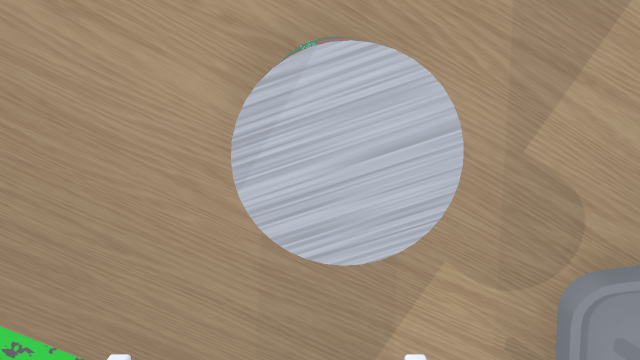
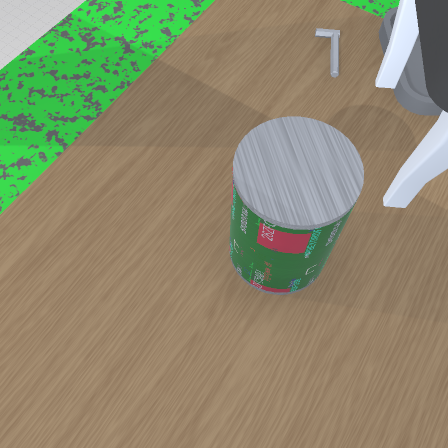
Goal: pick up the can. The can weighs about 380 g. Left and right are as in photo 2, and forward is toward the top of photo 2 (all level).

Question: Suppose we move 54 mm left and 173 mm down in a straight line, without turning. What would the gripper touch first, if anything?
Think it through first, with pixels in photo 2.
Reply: Path of the gripper's tip: (389, 139) to (247, 280)
Height above the table: 166 mm to -7 mm
After 60 mm, a finger hits the can at (332, 153).
Answer: The can
